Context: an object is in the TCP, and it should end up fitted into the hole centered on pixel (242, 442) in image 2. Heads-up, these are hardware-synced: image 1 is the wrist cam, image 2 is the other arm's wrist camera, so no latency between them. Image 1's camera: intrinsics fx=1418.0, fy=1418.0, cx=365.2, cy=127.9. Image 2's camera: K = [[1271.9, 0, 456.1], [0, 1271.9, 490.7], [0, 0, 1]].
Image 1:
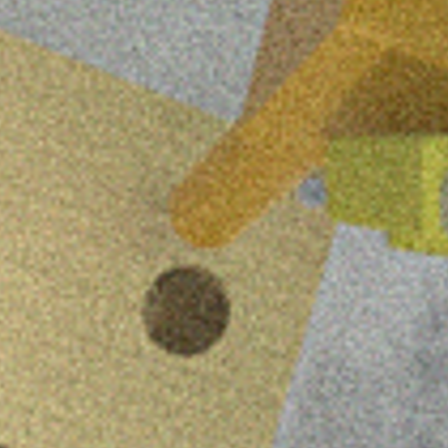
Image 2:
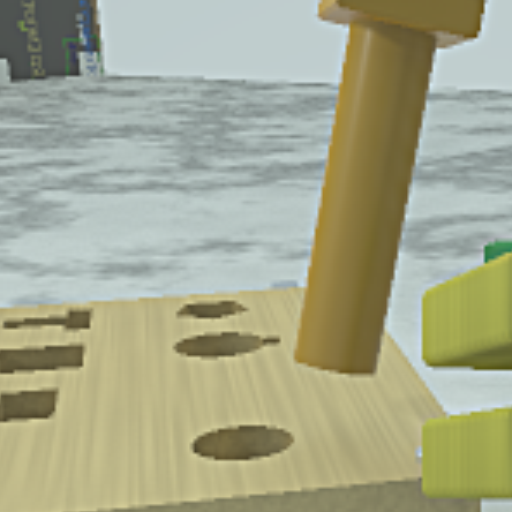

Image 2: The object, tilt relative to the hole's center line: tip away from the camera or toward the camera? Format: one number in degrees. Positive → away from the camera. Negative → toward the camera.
-8

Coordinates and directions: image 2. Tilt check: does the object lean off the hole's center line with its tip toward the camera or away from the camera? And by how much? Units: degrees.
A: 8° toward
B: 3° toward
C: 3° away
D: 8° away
A

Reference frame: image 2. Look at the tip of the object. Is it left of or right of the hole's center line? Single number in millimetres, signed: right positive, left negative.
12.2

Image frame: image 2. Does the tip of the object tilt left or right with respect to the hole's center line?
Left

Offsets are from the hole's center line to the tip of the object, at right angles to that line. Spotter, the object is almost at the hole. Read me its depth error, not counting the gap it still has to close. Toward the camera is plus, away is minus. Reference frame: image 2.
-5.3 mm

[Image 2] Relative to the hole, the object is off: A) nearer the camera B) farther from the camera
B
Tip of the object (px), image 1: (206, 211)
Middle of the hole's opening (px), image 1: (187, 310)
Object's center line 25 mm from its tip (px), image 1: (271, 147)
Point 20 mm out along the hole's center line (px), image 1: (240, 314)
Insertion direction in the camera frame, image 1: [-0.44, 0.09, 0.89]
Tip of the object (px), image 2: (334, 366)
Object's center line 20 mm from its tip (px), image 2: (362, 208)
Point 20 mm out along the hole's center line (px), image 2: (229, 284)
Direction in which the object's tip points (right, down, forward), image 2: [-0.19, 0.96, 0.21]
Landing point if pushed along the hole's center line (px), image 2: (337, 422)
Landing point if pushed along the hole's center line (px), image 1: (187, 213)

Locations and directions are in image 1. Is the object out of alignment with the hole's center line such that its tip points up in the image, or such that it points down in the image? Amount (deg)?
15° down

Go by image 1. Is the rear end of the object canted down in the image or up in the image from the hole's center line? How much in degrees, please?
15° up
